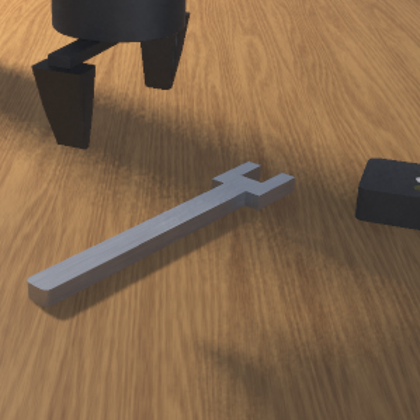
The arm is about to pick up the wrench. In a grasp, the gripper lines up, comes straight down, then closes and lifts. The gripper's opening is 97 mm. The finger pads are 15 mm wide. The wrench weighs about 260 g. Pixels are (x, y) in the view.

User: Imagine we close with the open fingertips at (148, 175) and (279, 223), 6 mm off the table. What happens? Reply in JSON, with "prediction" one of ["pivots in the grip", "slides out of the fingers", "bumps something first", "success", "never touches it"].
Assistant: {"prediction": "success"}
